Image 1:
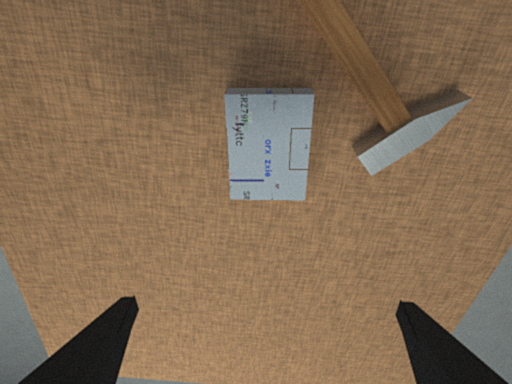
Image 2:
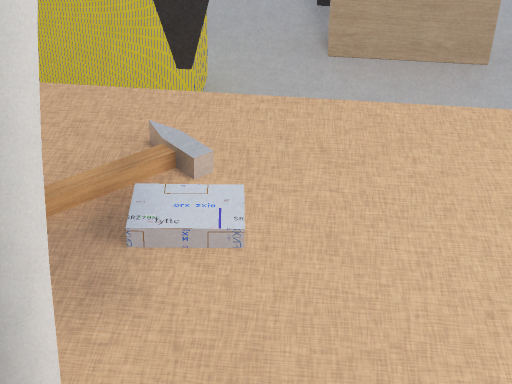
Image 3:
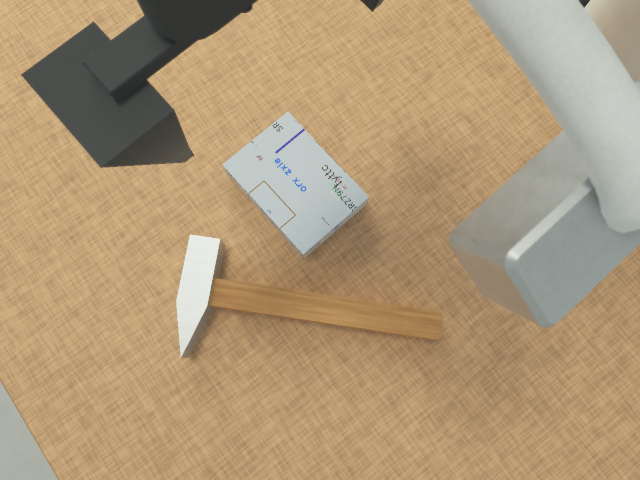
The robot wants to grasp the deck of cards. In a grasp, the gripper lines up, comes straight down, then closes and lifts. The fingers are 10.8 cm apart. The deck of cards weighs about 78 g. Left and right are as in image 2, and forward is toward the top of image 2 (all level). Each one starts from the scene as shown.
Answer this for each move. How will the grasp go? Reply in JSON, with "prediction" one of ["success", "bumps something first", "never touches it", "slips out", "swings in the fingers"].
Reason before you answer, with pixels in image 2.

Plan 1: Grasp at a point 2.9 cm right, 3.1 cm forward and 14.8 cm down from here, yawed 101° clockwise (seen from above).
Open fingertips: [166, 187] and [296, 202]
Their height above the table: 0.9 cm
Way in: clear.
The fingers overlap it by 0.9 cm from their tips.
They meet a corner or a slope.
That's too steep for friction to hold.
Answer: {"prediction": "slips out"}

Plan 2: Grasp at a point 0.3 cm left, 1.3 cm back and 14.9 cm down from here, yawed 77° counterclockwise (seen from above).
Open fingertips: [121, 216] and [256, 235]
Their height above the table: 0.8 cm
Way in: clear.
The fingers overlap it by 0.9 cm from their tips.
Width at the pads: 9.2 cm
Once gripped, the pads press on it about 10° from head-on.
Weight: about 78 g
Center of mass: [187, 214], 1.4 cm horizontally from the middle of where it's gripped
The pads can hold that.
Answer: {"prediction": "success"}

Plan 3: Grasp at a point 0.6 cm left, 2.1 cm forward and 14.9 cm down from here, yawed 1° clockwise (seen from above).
Open fingertips: [191, 168] and [182, 241]
Their height above the table: 0.8 cm
Way in: a finger hits the hammer at [196, 155].
Answer: {"prediction": "bumps something first"}

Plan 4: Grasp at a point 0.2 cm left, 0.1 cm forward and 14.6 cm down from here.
Open fingertips: [193, 177] and [186, 254]
Their height above the table: 1.1 cm
Way in: clear.
The fingers overlap it by 0.7 cm from their tips.
Width at the pads: 6.2 cm
Once gripped, the pads press on it head-on.
Weight: about 78 g
Center of mass: [187, 214], 0.2 cm horizontally from the middle of where it's gripped
The pads can hold that.
Answer: {"prediction": "success"}

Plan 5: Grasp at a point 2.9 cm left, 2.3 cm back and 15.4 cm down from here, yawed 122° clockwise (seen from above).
Open fingertips: [97, 215] and [212, 260]
Their height above the table: 0.3 cm
Way in: clear.
The fingers overlap it by 1.4 cm from their tips.
They meet a corner or a slope.
That's too steep for friction to hold.
Answer: {"prediction": "slips out"}

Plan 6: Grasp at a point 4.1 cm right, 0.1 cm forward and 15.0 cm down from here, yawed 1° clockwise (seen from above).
Open fingertips: [244, 181] and [244, 259]
Their height above the table: 0.7 cm
Way in: clear.
The fingers overlap it by 1.1 cm from their tips.
Width at the pads: 6.2 cm
Once gripped, the pads press on it head-on.
Weight: about 78 g
Center of mass: [187, 214], 4.3 cm horizontally from the middle of where it's gripped
The pads can hold that.
Answer: {"prediction": "success"}
